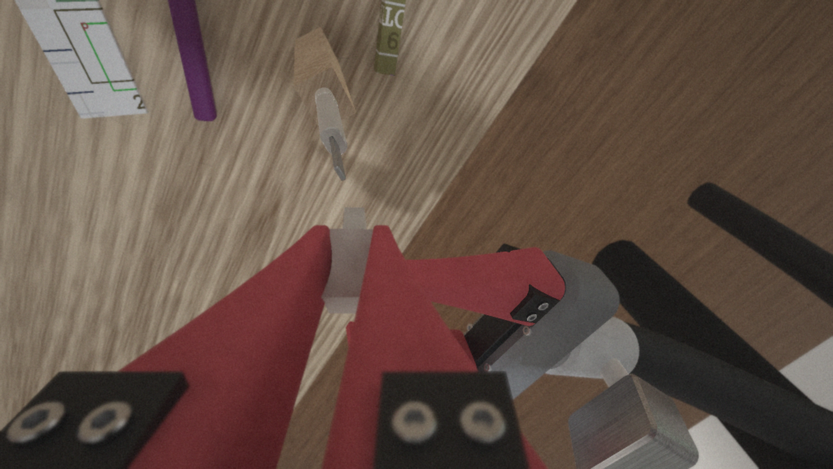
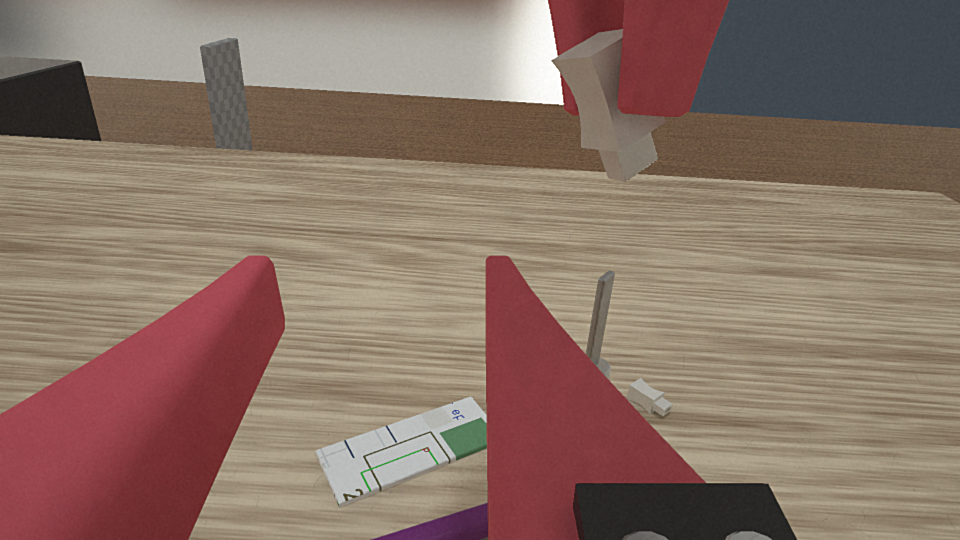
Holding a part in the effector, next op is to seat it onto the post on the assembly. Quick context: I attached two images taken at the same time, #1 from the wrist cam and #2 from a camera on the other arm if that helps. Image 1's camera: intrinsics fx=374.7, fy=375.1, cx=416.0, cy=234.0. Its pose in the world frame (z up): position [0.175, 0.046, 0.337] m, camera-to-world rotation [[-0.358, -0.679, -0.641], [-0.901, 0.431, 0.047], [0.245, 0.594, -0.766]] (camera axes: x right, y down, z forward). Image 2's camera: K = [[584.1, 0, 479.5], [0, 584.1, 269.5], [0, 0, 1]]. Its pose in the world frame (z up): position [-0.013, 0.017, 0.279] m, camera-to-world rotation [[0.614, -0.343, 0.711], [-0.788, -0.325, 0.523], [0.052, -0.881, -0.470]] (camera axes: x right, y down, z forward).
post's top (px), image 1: x=340, y=174
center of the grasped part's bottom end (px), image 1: x=355, y=215
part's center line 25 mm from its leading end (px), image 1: x=350, y=291
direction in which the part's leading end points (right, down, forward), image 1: [-0.02, -0.87, 0.49]
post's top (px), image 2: x=607, y=274
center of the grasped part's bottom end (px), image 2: x=633, y=169
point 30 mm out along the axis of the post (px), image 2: x=627, y=159
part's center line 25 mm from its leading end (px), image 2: x=600, y=63
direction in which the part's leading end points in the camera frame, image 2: [0.39, 0.80, 0.45]
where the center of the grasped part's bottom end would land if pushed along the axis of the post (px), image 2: x=613, y=278
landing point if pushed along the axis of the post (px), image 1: x=346, y=173
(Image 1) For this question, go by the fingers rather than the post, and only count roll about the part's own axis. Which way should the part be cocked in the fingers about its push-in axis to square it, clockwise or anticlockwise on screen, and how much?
anticlockwise, 3°
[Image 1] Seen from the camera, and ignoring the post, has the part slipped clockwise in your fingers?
Yes
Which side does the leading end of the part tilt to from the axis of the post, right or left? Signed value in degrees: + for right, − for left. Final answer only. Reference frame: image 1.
13
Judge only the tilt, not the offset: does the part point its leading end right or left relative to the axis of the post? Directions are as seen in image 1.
right
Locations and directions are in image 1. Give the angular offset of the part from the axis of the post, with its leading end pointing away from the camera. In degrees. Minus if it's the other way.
-23
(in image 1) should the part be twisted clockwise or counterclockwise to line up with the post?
counterclockwise
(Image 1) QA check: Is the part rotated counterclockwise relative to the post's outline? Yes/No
No
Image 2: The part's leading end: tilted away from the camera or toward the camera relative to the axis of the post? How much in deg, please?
away, 9°
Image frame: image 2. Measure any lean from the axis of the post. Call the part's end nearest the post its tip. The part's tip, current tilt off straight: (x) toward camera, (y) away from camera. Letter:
y
